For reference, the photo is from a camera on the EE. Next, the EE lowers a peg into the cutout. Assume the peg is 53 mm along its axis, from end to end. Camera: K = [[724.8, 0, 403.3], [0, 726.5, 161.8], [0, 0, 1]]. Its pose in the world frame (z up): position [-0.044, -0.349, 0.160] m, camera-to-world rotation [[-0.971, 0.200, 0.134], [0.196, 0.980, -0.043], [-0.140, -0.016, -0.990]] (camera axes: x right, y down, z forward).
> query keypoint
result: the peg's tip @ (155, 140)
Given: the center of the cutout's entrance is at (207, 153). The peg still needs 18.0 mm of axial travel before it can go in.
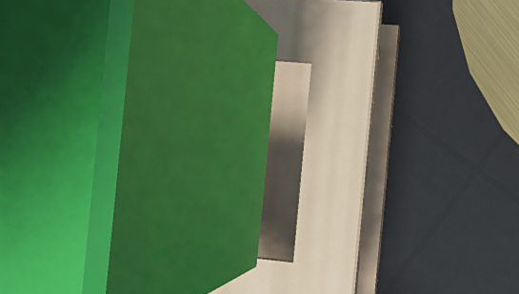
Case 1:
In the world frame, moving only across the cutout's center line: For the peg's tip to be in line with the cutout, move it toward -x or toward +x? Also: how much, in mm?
+x, 0.2 mm
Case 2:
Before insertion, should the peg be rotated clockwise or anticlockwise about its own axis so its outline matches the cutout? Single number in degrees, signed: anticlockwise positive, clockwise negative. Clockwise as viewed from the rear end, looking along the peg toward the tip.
0
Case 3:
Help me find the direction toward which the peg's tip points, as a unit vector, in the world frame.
[0.12, -0.02, -0.99]
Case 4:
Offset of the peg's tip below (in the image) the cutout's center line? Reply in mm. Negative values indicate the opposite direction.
-1.4
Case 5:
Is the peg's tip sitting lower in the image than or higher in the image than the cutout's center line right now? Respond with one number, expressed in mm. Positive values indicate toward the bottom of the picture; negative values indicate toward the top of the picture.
-1.4
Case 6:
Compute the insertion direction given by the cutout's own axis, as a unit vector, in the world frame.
[0.00, 0.00, -1.00]
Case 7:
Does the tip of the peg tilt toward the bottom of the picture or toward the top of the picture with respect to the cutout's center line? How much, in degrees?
Down, 1°
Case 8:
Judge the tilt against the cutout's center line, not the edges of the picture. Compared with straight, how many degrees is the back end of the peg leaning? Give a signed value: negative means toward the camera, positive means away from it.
-7°
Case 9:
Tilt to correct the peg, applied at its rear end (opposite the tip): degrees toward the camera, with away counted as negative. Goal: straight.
-7°
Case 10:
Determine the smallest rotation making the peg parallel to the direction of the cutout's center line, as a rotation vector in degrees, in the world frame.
[1, 7, 0]
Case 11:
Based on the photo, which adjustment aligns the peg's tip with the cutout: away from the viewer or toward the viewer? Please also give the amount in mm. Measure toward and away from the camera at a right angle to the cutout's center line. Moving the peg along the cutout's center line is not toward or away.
Toward, 0.2 mm
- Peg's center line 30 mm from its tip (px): (50, 126)
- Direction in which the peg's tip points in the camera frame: [0.02, 0.02, 1.00]
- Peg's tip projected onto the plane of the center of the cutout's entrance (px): (206, 145)
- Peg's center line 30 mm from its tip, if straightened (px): (17, 127)
